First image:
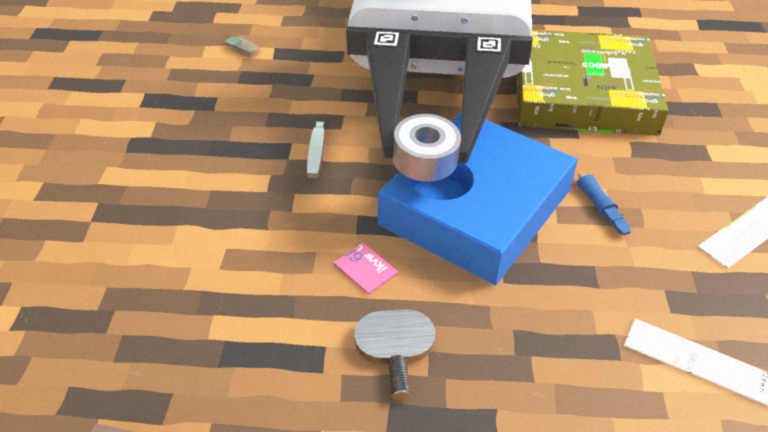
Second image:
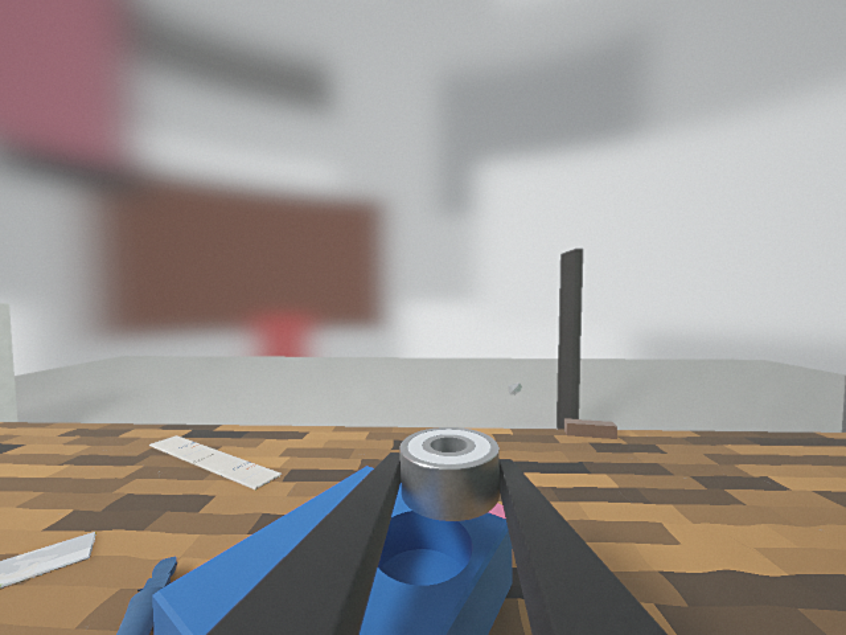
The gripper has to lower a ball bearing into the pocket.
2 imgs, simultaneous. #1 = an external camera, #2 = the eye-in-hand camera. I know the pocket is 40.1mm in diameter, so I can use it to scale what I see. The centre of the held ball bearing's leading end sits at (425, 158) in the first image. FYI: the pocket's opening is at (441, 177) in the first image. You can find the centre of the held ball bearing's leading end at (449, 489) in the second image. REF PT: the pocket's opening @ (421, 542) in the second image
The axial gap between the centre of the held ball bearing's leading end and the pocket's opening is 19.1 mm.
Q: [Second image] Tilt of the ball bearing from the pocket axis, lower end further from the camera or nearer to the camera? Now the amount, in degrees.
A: 1° nearer

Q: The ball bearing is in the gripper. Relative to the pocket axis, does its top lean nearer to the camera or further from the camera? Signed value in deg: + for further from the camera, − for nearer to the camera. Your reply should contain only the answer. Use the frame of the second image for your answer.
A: 1

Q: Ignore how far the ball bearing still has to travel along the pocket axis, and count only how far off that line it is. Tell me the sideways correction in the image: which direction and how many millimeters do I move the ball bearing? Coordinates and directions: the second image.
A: Left, 11.3 mm

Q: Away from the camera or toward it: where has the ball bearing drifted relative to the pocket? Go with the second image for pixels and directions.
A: Away from it

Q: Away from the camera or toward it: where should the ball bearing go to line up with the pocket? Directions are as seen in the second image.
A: Toward it
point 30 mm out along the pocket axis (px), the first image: (445, 140)
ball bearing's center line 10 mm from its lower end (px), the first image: (426, 146)
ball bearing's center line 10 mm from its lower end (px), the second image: (449, 465)
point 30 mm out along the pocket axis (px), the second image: (421, 468)
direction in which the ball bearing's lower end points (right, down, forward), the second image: [0.03, 1.00, 0.03]
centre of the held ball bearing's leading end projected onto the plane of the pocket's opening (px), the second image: (449, 535)
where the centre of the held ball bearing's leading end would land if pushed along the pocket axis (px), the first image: (423, 181)
